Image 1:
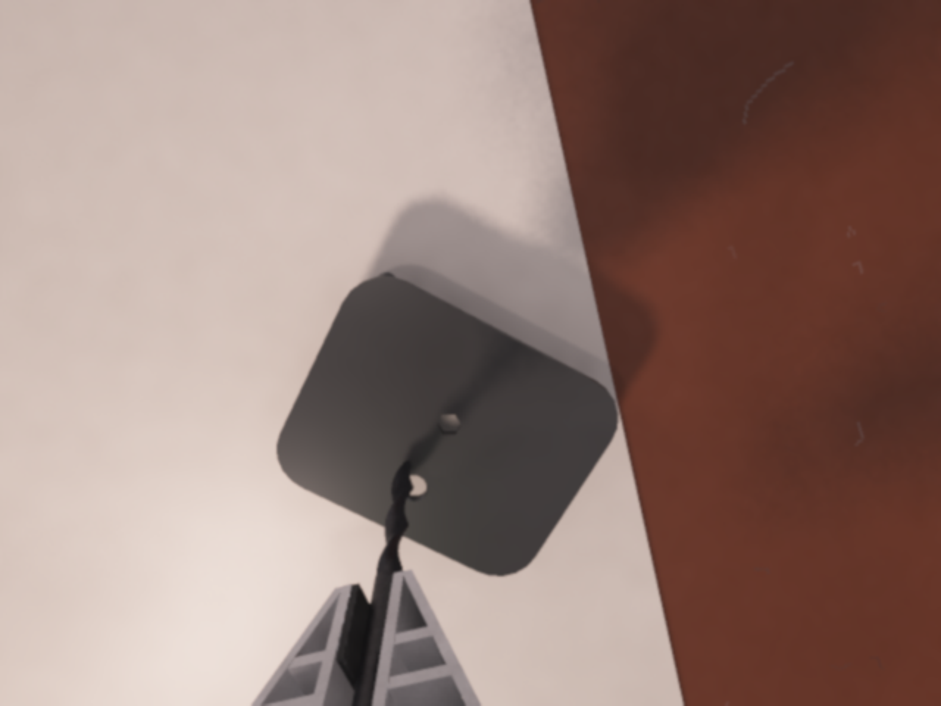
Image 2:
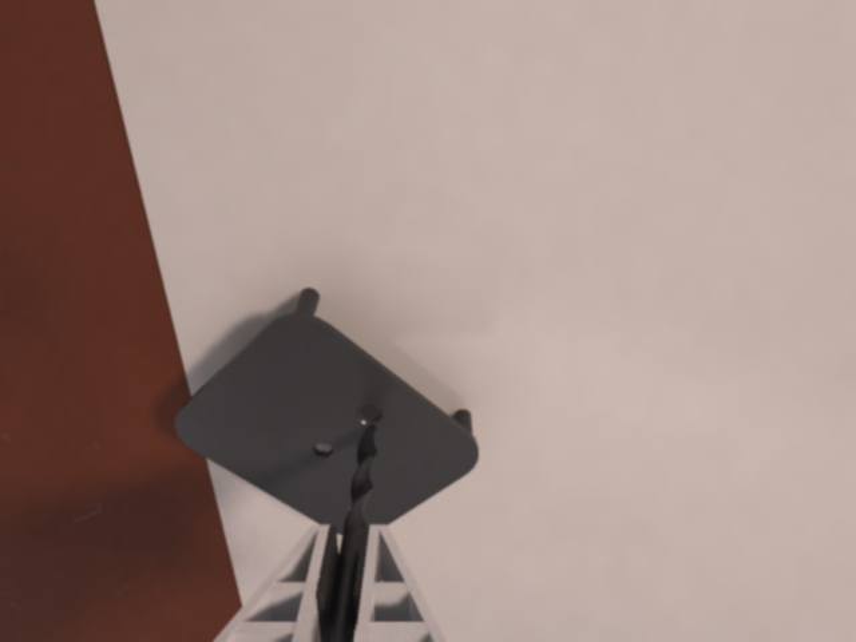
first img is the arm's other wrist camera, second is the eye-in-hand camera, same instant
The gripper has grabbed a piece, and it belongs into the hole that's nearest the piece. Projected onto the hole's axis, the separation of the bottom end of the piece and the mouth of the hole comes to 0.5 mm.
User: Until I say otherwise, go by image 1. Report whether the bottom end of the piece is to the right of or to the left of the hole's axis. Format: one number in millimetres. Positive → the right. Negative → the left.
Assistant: -2.8
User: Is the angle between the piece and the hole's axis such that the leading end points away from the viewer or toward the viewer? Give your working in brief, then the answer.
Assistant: Leading end at [405, 469]
50 mm back along its center line: [375, 662]
If it were straight, that would be at [360, 625]
The difference has a component of 35.4 px away from the viewer
At about 5.42 px/mm, that's 35.4 / 5.42 = 6.5 mm
Its rear end leans asin(6.5 / 50) = 7° that way, so its leading end points toward the viewer
So: toward
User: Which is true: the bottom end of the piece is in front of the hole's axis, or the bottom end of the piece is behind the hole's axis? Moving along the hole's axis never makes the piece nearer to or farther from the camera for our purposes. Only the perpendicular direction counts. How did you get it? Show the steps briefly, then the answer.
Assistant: Image 1: leading end at [405, 469], hole at [413, 488]
Image 2: leading end at [370, 431], hole at [369, 414]
Let g be the gap along the axis, d the offset away from image 1's camera, and s the offset to the right in image 1
s ≈ -2.8 mm
In image 1 it looks -3.7 mm out along the axis: 0.5 g + 0.87 d + 0.02 s = -3.7
In image 2 it looks 4.1 mm out along the axis: 0.69 g - 0.66 d - 0.29 s = 4.1
Solving: g = 0.5 mm, d = -4.5 mm
So: in front
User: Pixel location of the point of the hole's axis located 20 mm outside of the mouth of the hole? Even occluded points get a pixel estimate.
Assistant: [400, 538]
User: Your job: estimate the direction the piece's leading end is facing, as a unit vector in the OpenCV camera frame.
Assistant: [0.00, -0.42, 0.91]
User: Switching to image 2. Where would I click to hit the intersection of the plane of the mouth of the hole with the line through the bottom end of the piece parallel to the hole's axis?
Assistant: [370, 430]
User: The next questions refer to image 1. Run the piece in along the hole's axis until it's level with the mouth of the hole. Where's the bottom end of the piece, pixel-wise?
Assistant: [405, 468]
